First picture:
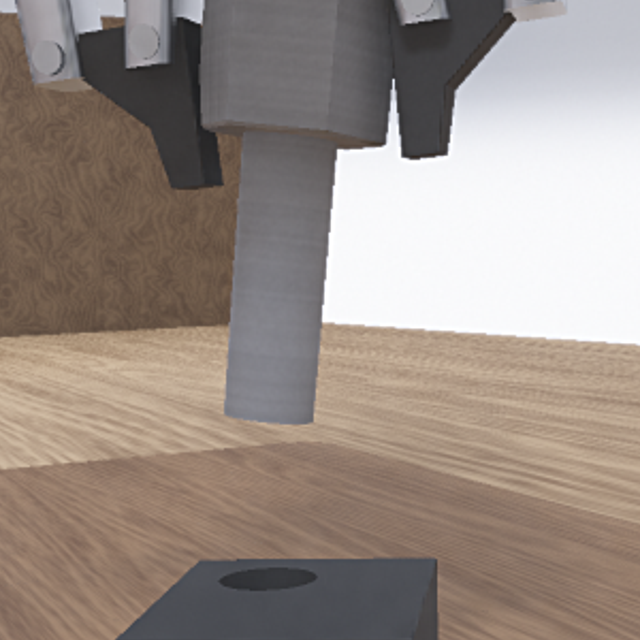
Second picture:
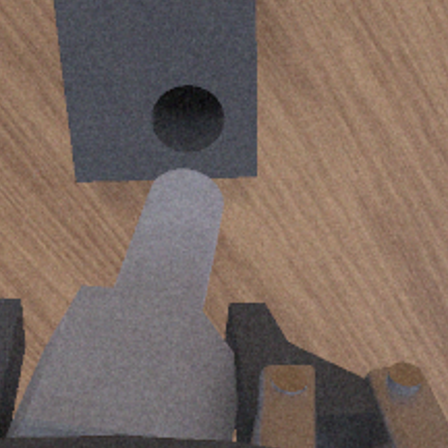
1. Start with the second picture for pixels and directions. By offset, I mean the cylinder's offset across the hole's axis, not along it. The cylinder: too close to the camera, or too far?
Too far
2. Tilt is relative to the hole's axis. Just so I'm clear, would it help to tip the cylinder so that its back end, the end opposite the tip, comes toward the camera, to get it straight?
Yes
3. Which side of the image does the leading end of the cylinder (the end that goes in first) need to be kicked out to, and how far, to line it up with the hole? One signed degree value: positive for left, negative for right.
8°
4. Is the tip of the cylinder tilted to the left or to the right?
The tip is tilted to the right.
